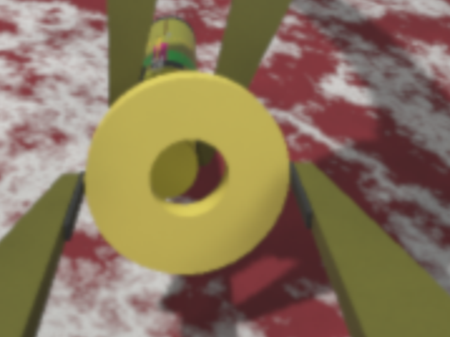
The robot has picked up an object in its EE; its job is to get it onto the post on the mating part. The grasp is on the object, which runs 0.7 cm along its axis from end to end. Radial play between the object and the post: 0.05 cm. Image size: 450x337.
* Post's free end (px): (161, 167)
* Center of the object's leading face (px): (186, 167)
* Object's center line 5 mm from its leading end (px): (188, 175)
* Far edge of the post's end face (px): (161, 199)
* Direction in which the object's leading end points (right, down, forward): [-0.16, -0.14, 0.98]
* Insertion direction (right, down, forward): [-0.07, -0.24, 0.97]
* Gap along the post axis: 4 mm
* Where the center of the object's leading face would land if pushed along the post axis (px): (186, 160)
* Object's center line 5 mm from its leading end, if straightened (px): (187, 177)
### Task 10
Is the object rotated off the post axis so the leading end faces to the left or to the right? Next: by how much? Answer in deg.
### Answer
5° left
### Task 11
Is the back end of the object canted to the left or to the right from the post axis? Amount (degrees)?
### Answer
5° right
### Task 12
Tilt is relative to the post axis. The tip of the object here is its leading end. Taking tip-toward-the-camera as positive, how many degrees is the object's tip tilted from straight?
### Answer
-6 degrees
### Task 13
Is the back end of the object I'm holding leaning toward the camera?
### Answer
Yes.
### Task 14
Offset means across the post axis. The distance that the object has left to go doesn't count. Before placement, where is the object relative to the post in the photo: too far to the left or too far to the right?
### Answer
It's too far to the right.
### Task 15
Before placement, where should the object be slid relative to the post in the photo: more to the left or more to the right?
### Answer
It should be slid more to the left.
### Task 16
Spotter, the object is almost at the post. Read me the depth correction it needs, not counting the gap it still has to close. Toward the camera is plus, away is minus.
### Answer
-2 mm
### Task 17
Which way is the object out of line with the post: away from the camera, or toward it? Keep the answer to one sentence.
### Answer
It is out of line toward the camera.
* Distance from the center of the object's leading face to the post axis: 7 mm
